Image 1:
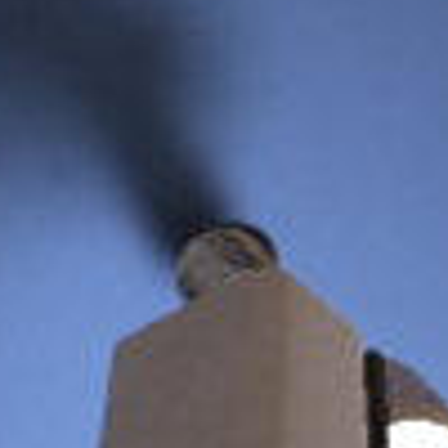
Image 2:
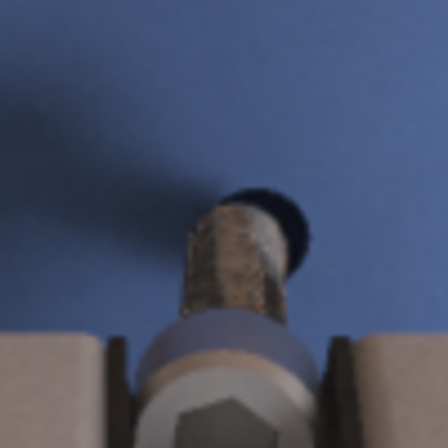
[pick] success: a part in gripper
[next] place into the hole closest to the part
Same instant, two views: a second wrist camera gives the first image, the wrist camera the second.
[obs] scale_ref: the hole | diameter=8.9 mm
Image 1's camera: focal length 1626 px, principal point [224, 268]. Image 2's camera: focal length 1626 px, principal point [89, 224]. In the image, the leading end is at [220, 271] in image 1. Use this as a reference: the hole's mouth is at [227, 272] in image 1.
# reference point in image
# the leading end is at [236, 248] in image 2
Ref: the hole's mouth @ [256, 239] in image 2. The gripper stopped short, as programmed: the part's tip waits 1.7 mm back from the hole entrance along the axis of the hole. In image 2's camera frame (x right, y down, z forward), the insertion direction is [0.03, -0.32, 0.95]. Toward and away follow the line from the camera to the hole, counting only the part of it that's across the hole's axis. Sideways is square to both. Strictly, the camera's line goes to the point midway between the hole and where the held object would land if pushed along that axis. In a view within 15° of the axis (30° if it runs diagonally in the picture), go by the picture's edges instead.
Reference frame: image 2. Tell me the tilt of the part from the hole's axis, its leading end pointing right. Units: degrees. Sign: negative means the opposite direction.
5
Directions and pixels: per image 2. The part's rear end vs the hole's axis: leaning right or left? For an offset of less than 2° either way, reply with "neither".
left
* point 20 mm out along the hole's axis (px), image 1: [332, 393]
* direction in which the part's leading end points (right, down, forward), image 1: [-0.31, -0.40, 0.86]
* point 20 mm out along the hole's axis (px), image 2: [276, 333]
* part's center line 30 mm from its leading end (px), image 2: [226, 410]
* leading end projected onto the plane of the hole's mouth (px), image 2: [235, 241]
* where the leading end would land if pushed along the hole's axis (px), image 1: [212, 262]
